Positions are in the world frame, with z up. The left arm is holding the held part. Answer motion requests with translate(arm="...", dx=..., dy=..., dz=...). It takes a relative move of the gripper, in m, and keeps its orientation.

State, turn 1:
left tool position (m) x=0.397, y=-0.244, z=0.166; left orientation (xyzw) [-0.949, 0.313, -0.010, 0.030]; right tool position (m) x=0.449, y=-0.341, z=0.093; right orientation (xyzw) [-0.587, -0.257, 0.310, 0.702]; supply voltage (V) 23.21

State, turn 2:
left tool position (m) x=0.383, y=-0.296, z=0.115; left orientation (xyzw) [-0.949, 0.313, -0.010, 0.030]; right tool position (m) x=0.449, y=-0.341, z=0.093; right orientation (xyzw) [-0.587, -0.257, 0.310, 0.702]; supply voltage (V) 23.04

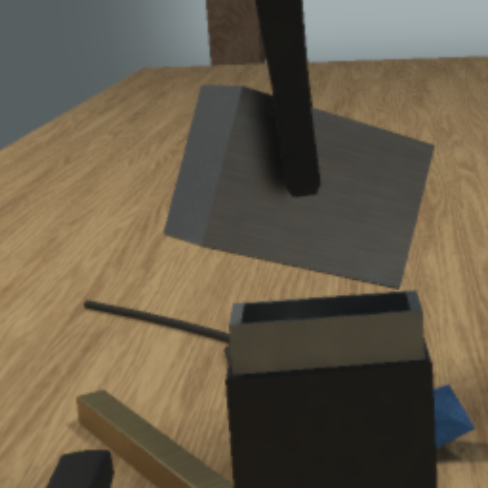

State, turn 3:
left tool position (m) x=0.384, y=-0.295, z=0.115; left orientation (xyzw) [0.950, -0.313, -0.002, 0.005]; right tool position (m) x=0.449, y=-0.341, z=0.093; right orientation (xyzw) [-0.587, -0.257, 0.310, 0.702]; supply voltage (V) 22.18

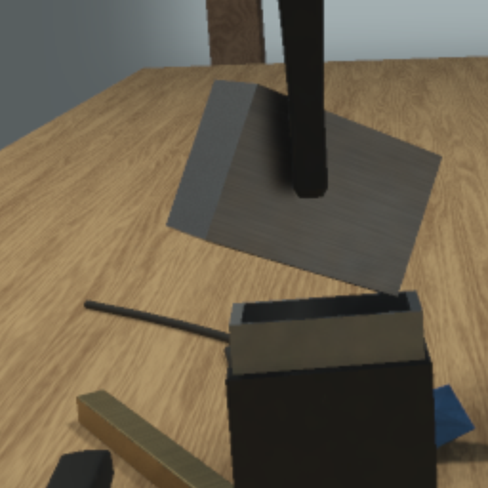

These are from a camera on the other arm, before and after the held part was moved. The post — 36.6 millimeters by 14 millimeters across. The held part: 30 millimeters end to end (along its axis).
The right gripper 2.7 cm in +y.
translate(arm="right", dx=0.000, dy=0.027, dz=0.000)

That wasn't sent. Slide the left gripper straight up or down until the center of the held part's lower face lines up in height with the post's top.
translate(arm="left", dx=0.000, dy=0.000, dz=-0.010)
